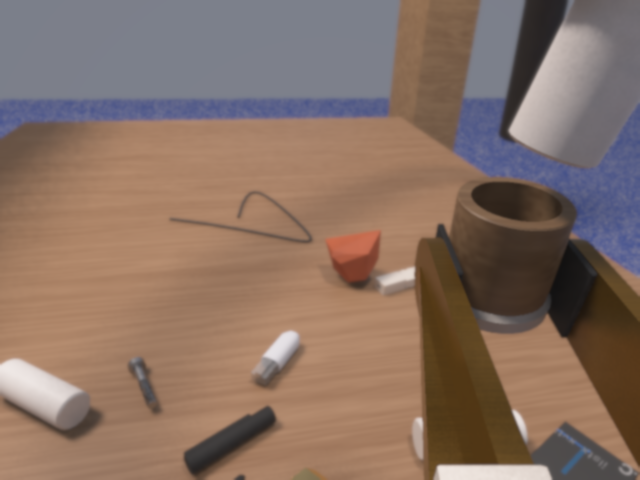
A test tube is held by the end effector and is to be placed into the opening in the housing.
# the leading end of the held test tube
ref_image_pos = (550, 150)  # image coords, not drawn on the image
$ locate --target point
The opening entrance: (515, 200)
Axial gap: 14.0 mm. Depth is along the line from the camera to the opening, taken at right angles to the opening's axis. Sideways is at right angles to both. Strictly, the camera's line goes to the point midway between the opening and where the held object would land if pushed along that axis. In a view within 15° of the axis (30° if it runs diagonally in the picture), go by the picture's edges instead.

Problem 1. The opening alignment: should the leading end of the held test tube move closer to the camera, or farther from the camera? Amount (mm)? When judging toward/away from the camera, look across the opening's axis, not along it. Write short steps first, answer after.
Tip at (550, 150), opening at (515, 200)
Gap along the axis ≈ 14.0 mm
Pushed straight in, it lands at (535, 199)
Its miss has a component of 4.3 px farther from the camera
Scale that way ≈ 1.59 px/mm
Offset = 4.3 / 1.59 = 2.7 mm
Answer: 2.7 mm closer

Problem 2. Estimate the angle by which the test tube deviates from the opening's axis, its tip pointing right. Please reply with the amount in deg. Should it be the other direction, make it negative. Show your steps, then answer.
Tip at (550, 150)
30 mm back along its center line: (623, 22)
If it were straight, that would be at (591, 17)
The difference has a component of 33.7 px right
At about 5.24 px/mm, that's 33.7 / 5.24 = 6.4 mm
Its rear end leans asin(6.4 / 30) = 12° that way, so its tip points left
Answer: -12

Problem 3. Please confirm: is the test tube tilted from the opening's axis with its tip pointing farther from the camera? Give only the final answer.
No
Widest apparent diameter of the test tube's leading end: 85 px
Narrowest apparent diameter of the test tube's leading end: 16 px
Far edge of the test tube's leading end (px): (551, 142)
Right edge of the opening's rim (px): (562, 209)
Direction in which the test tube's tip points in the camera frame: [-0.26, 0.81, 0.52]
